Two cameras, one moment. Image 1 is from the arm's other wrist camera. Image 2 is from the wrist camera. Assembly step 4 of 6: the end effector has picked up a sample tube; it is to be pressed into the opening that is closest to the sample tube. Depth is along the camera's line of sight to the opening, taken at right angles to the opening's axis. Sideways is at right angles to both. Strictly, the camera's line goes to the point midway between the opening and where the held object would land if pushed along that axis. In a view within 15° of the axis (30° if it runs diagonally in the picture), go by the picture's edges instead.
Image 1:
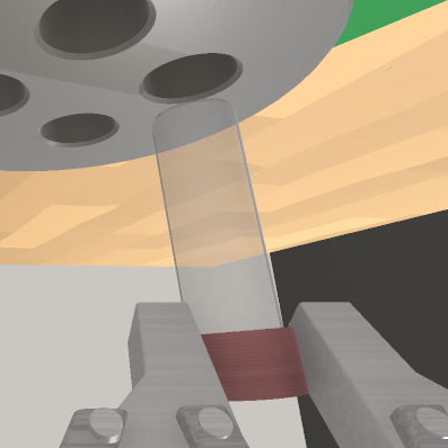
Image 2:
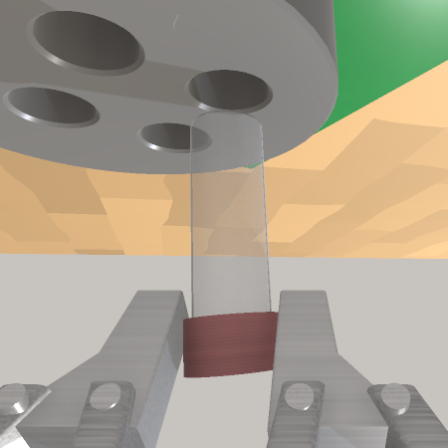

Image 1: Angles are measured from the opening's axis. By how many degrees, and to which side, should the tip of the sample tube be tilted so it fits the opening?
2° to the right

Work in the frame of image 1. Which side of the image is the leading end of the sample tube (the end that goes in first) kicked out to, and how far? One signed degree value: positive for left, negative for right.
2°

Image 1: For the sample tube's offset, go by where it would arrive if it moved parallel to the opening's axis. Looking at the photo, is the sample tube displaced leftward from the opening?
Yes

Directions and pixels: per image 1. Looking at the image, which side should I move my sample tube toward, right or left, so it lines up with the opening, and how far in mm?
Right, 1 mm

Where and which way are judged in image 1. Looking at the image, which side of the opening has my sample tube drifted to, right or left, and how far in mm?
Left, 1 mm
